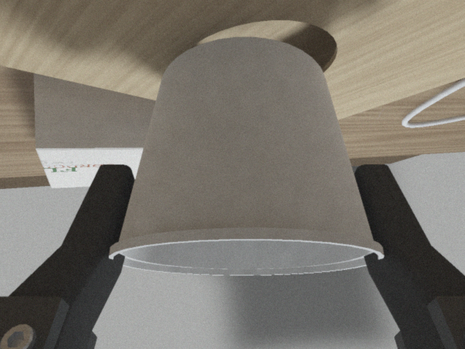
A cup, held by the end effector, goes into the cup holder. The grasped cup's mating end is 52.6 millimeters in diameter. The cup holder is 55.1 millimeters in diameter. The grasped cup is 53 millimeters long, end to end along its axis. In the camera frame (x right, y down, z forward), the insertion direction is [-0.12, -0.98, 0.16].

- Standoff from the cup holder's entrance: 11.7 mm
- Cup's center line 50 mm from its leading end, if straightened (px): [263, 254]
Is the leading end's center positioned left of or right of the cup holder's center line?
Left
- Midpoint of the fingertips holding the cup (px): [243, 183]
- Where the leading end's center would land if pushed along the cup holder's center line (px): [238, 64]
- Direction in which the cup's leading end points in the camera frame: [0.00, -0.93, 0.37]
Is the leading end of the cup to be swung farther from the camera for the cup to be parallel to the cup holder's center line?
No
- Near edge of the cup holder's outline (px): [251, 22]
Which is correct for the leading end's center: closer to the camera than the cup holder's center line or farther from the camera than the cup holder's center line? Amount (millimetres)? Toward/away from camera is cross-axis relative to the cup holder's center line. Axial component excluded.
Closer, 6.1 mm
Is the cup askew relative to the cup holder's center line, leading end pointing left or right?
Right
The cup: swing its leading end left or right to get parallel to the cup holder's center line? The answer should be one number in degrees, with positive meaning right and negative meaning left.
-5
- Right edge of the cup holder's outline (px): [335, 57]
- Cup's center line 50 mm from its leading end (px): [244, 254]
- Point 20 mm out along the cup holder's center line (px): [263, 125]
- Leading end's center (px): [242, 97]
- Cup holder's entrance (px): [255, 69]
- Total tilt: 14 deg
